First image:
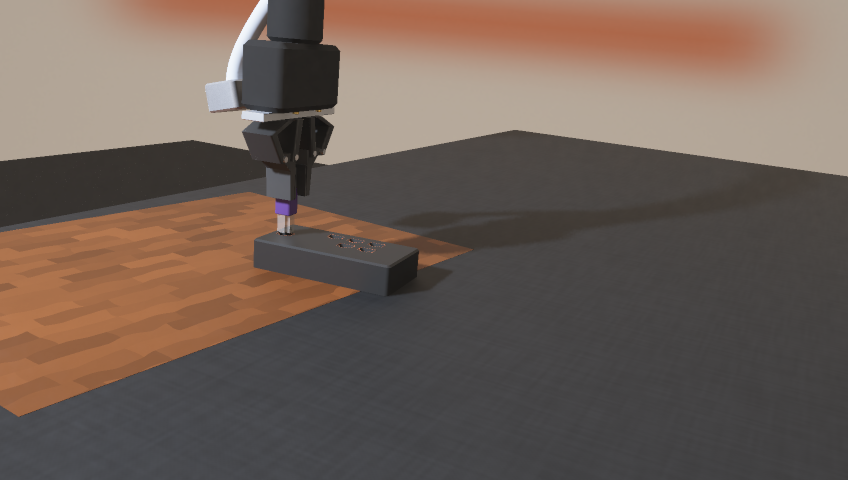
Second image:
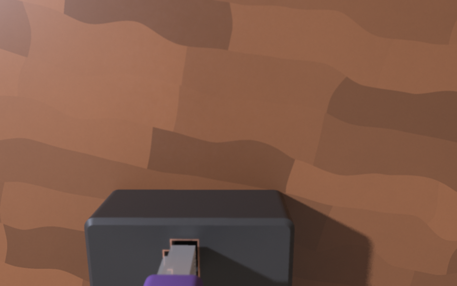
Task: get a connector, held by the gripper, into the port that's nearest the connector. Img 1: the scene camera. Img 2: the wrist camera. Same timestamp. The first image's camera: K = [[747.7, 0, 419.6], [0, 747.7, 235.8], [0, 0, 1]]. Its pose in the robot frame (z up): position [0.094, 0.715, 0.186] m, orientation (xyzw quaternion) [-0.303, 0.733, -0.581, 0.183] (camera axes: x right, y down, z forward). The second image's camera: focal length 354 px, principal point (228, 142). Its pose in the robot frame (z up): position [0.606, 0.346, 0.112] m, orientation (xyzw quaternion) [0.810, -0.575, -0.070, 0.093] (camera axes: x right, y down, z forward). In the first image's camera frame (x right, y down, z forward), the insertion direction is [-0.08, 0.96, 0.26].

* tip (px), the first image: (285, 231)
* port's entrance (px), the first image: (285, 233)
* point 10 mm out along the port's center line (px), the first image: (285, 221)
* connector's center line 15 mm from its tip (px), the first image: (286, 213)
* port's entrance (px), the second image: (185, 260)
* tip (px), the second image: (184, 263)
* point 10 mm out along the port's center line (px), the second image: (180, 282)
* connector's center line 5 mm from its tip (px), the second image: (181, 274)
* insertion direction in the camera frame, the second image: [0.01, -0.23, 0.97]
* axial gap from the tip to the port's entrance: 2 mm
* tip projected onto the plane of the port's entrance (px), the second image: (184, 260)
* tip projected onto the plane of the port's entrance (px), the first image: (285, 233)
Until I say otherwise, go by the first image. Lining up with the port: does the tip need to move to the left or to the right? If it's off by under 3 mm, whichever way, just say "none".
none
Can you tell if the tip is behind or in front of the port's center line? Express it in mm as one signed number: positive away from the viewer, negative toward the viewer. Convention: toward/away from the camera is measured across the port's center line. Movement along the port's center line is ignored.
0
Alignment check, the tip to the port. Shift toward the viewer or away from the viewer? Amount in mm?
0 mm
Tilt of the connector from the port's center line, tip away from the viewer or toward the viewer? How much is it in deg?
0°
